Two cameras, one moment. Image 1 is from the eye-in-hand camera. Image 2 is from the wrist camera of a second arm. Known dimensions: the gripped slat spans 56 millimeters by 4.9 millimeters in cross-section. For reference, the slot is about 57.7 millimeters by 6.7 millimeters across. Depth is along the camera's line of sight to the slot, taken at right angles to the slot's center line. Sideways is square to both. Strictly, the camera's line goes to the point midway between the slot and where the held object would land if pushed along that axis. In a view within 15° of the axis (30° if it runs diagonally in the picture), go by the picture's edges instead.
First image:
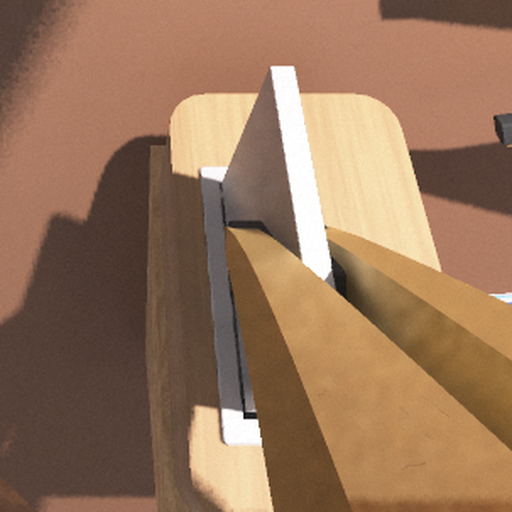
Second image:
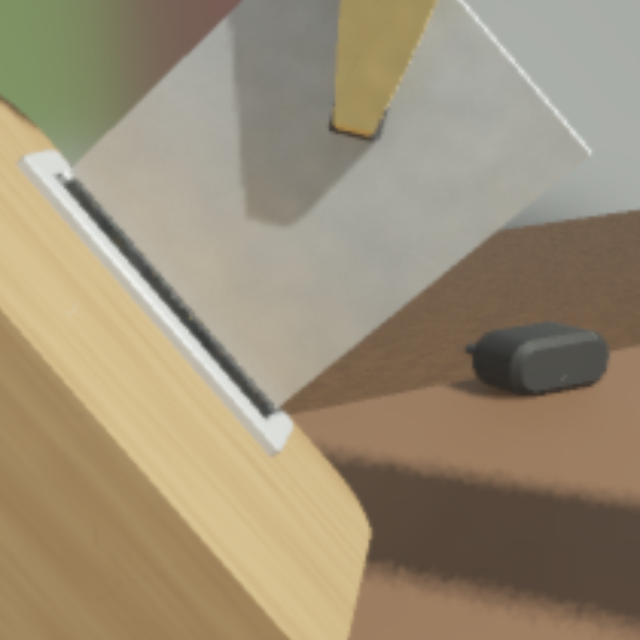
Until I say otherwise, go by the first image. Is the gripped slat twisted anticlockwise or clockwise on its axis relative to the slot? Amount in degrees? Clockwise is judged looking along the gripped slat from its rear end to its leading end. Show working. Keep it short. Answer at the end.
Across its leading end, its midline runs from (232, 286) to (251, 286)
Matched to the slot, that would run from (232, 286) to (251, 286)
So it's rolled about 0°
Final answer: 0°
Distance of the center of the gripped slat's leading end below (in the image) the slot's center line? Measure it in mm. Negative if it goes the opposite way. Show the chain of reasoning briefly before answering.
Leading end at (242, 286), slot at (243, 289)
Gap along the axis ≈ 2.3 mm
Pushed straight in, it lands at (240, 288)
Its miss has a component of 1.4 px toward the top of the picture
Scale that way ≈ 4.07 px/mm
Offset = 1.4 / 4.07 = 0.3 mm
Final answer: -0.3
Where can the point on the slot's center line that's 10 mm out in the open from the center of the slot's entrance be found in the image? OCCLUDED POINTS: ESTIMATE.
(250, 281)
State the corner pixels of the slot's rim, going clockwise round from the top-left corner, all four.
(219, 183), (242, 183), (271, 418), (243, 418)
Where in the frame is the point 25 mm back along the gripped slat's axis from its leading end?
(260, 262)
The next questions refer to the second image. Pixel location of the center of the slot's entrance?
(164, 295)
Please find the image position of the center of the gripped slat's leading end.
(176, 287)
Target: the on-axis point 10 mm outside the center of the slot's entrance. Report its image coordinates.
(205, 259)
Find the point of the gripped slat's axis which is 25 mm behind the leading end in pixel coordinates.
(280, 195)
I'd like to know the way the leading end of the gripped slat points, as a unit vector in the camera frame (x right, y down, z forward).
[-0.71, 0.61, 0.35]
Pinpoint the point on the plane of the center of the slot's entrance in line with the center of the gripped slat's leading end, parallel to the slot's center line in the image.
(167, 296)
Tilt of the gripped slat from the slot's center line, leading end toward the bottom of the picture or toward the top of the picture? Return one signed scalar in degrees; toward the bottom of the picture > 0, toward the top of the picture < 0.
0
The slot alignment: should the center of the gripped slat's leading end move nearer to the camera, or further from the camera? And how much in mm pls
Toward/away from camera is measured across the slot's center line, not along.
0.6 mm nearer
